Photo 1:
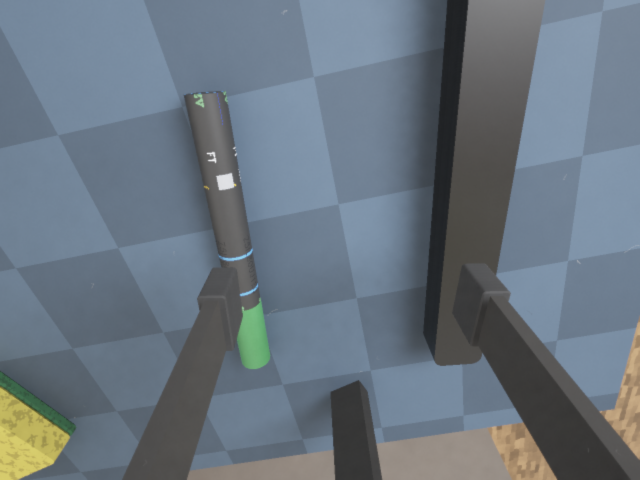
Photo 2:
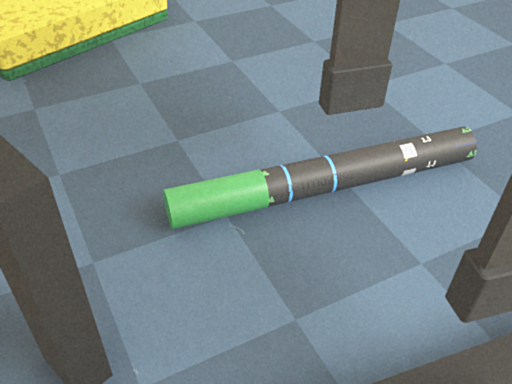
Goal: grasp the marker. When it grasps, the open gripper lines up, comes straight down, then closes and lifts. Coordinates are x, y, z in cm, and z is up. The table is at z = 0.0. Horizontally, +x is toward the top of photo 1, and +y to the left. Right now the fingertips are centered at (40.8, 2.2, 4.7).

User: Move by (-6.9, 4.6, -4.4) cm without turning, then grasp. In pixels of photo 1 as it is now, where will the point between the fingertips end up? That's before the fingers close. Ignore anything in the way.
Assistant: (257, 346)

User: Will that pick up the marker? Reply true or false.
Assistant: true

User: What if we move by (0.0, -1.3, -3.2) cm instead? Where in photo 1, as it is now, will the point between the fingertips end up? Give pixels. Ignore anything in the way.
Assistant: (371, 249)

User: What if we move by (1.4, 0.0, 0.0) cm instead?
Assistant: (350, 259)

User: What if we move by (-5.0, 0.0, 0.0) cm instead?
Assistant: (344, 385)

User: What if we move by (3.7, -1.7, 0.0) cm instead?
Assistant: (405, 198)
